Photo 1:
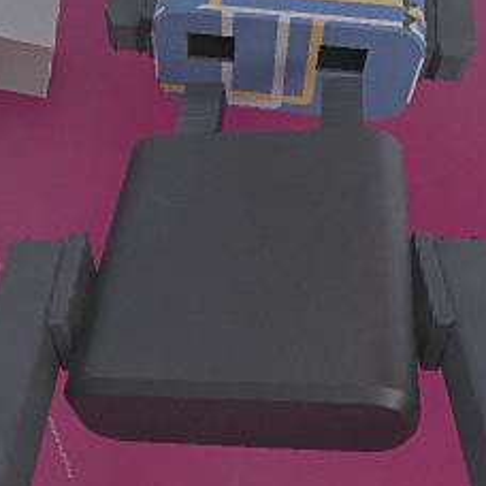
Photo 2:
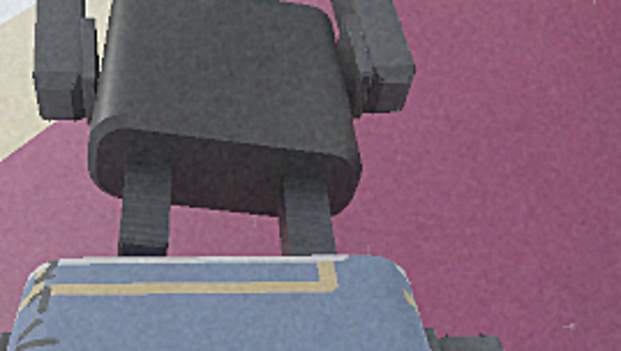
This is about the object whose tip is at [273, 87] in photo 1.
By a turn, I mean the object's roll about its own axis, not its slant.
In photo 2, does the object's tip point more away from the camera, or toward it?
Toward
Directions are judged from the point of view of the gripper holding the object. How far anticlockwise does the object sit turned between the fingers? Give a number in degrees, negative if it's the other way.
7
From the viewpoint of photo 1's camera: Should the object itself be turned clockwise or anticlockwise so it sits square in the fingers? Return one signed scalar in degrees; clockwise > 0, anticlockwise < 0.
7
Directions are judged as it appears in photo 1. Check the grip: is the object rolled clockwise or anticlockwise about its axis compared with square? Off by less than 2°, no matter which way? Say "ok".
Anticlockwise
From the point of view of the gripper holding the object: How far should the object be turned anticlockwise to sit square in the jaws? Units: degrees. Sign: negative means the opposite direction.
-7
